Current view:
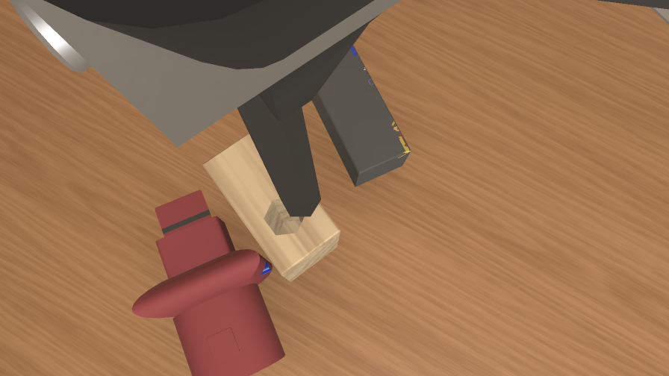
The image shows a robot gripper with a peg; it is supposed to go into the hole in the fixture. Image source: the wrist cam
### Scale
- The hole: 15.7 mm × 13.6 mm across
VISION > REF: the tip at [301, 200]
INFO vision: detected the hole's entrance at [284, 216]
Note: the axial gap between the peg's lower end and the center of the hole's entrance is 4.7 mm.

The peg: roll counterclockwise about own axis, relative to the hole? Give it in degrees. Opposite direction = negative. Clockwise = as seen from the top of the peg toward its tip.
-8
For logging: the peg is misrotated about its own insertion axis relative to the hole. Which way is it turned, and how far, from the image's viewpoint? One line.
clockwise 8 degrees
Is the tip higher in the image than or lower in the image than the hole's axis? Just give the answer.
Higher
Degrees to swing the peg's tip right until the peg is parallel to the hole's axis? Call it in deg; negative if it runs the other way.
-4
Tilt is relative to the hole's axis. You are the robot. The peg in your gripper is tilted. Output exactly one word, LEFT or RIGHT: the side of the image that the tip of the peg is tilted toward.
RIGHT
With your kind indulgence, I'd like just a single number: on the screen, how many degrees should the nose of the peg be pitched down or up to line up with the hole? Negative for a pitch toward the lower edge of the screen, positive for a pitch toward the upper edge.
+6°
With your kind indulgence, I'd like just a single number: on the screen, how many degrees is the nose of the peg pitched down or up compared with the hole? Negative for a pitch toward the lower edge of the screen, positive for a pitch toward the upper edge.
-6°
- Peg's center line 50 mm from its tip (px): [279, 135]
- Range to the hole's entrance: 16.1 cm
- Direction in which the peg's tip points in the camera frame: [0.04, 0.36, 0.93]
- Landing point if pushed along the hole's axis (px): [301, 203]
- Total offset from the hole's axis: 8 mm
